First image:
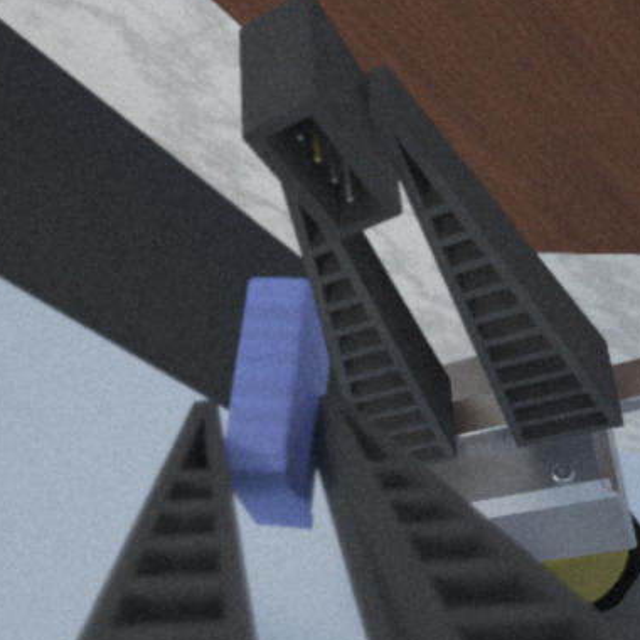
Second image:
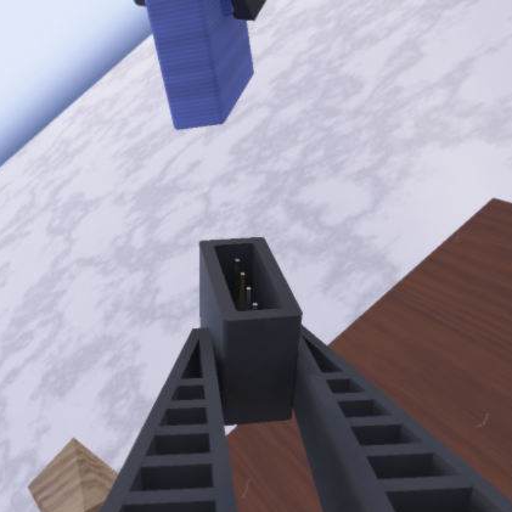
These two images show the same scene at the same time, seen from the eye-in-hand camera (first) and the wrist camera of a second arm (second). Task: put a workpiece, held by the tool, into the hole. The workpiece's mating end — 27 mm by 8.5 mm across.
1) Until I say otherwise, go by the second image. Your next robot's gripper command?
Tilt the workpiece's rear end 11° right and 2° to the far side, pivoting on its leading end. Twist it 22° counterclockwise, as seen from its rear end. Move the workpiece 6 mm right and 5 mm to the near side. Then guide it straight in.

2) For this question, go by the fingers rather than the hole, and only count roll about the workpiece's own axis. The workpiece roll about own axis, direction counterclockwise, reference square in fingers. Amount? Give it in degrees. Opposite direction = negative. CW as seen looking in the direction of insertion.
15

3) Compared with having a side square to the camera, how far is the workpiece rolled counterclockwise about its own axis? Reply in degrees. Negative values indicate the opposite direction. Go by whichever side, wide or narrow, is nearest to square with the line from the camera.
-16
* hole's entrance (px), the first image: (326, 177)
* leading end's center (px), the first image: (293, 322)
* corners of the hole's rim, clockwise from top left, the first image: (262, 139), (310, 114), (384, 211), (340, 229)
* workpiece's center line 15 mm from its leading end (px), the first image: (280, 413)
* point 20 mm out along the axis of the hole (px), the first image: (334, 273)
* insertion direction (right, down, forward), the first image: [-0.01, -0.91, 0.42]
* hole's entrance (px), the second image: (245, 274)
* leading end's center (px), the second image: (217, 100)
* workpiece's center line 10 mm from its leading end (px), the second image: (205, 36)
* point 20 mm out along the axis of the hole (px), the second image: (250, 171)
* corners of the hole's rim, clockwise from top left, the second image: (213, 245), (253, 242), (284, 308), (236, 311)
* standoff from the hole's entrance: 31 mm
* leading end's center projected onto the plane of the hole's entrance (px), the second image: (216, 262)
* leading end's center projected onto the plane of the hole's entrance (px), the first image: (284, 168)

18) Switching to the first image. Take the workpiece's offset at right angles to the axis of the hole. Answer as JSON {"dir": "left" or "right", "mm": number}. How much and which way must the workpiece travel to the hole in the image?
{"dir": "right", "mm": 7}

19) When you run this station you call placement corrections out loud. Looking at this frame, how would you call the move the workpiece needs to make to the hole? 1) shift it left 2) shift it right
2
